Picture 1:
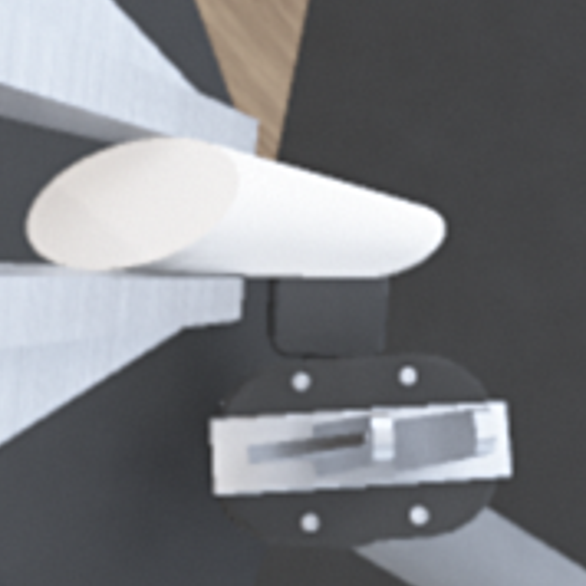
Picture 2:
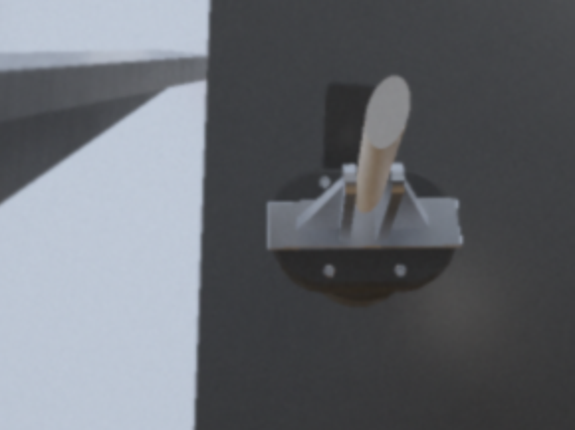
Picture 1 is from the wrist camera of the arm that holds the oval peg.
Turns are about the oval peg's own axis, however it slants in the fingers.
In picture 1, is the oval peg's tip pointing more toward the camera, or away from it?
away

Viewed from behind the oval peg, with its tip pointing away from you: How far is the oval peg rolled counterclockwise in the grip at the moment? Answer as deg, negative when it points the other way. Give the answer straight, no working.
19.6
